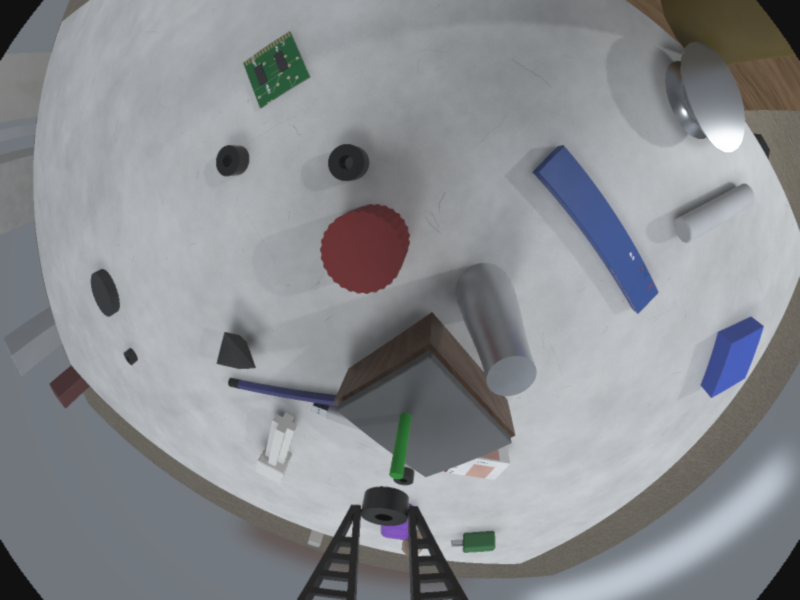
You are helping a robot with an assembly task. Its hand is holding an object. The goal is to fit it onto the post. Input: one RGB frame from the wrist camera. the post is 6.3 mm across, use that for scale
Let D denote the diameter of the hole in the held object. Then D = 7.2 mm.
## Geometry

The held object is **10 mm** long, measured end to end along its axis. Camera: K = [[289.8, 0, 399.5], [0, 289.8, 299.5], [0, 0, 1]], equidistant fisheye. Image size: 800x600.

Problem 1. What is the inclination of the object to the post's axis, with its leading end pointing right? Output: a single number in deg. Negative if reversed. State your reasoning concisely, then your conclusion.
Leading end at (386, 496)
10 mm back along its center line: (383, 517)
If it were straight, that would be at (382, 517)
The difference has a component of 1.0 px right
At about 2.58 px/mm, that's 1.0 / 2.58 = 0.4 mm
Its rear end leans asin(0.4 / 10) = 2° that way, so its leading end points left
Answer: -2
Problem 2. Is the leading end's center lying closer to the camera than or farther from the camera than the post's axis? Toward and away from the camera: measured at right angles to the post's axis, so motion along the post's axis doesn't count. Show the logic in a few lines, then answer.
Leading end at (386, 496), post at (395, 476)
Gap along the axis ≈ 13.0 mm
Pushed straight on, it lands at (391, 471)
Its miss has a component of 3.9 px closer to the camera
Scale that way ≈ 1.09 px/mm
Offset = 3.9 / 1.09 = 3.6 mm
Answer: Closer
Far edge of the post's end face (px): (395, 479)
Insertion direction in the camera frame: [0.13, -0.41, 0.90]
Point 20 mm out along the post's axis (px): (389, 514)
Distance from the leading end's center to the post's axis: 4.3 mm
